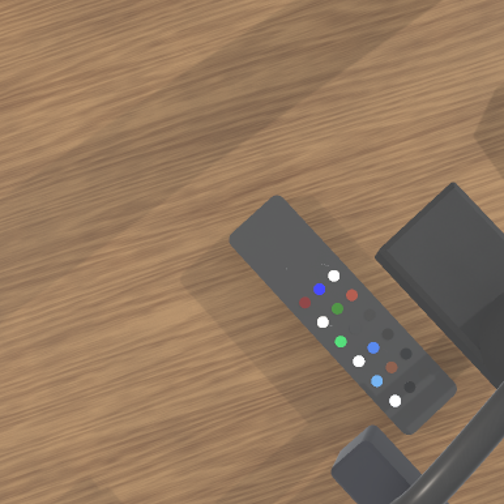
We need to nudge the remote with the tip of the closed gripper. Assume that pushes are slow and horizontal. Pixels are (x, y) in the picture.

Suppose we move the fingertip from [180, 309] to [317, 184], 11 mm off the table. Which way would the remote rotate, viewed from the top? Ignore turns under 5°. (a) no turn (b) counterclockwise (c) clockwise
c
